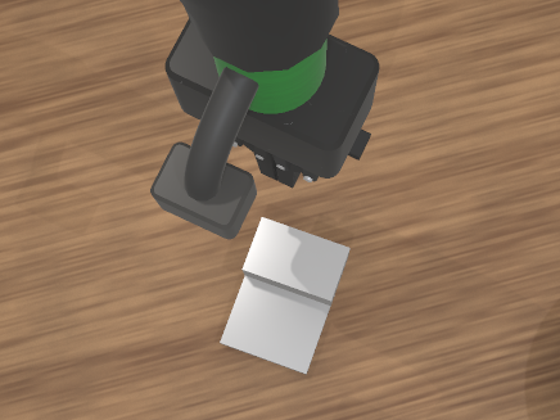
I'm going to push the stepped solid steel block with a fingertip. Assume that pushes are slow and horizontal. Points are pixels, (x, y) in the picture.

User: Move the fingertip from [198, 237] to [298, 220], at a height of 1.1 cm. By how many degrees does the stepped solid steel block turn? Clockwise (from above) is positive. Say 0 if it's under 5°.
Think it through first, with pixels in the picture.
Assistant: In the picture, it goes mostly right.
The center of mass is at [290, 280].
The push's line passes above the center of mass.
Pushing right, above the center of mass, turns it clockwise.
Answer: 35
